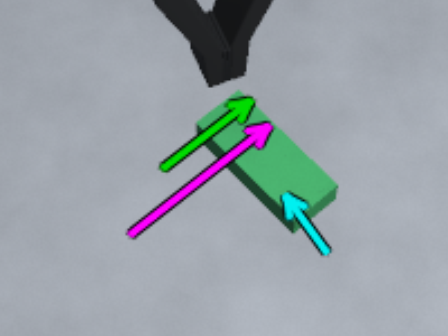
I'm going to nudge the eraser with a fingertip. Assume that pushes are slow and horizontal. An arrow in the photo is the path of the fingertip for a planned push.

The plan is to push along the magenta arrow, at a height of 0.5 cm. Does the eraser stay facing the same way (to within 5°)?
No
